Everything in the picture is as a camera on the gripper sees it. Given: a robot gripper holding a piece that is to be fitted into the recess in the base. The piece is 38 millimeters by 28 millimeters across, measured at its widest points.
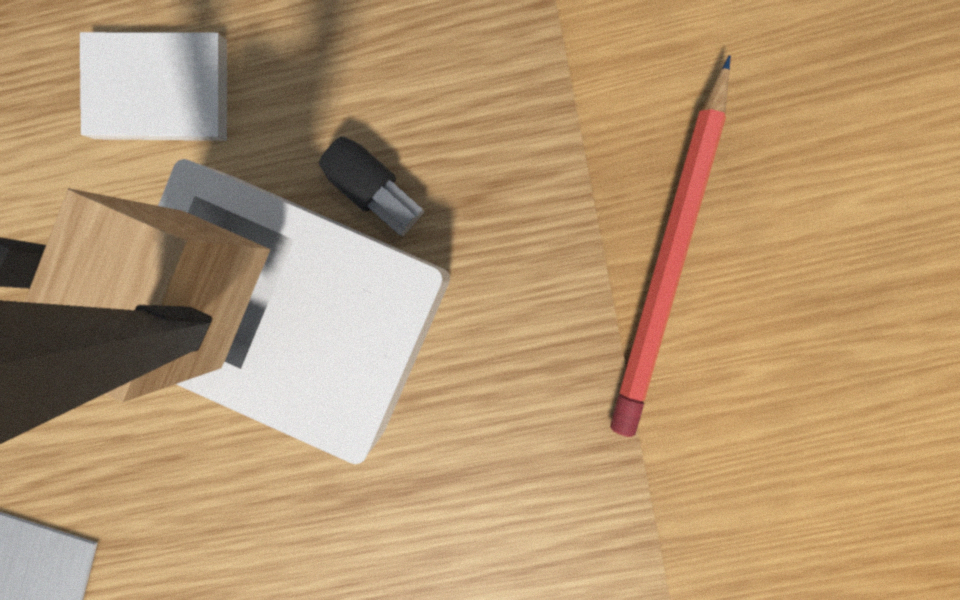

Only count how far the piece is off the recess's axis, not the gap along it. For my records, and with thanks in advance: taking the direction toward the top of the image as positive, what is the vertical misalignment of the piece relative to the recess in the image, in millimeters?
-2 mm

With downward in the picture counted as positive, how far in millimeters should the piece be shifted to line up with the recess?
-2 mm

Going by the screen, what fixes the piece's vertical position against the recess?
Bring it higher

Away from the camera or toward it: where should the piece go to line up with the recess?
Away from it

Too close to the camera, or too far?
Too close.
